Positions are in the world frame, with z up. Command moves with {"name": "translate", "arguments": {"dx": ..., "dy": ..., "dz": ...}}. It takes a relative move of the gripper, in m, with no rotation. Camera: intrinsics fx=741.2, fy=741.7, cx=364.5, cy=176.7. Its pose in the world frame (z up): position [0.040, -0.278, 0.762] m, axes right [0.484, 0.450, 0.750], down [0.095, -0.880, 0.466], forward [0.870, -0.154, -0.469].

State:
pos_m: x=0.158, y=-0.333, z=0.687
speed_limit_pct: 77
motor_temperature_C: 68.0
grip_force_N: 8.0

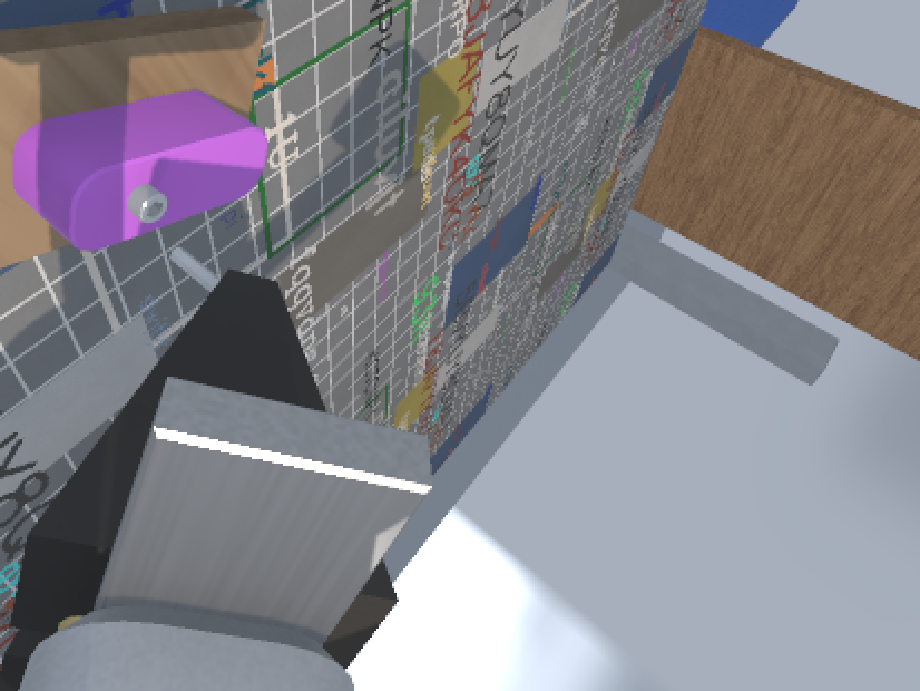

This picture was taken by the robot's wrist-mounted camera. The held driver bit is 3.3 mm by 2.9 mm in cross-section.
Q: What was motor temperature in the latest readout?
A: 68.0 C
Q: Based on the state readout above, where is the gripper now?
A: x=0.158, y=-0.333, z=0.687
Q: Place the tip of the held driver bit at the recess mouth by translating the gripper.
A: {"name": "translate", "arguments": {"dx": 0.003, "dy": 0.003, "dz": -0.012}}
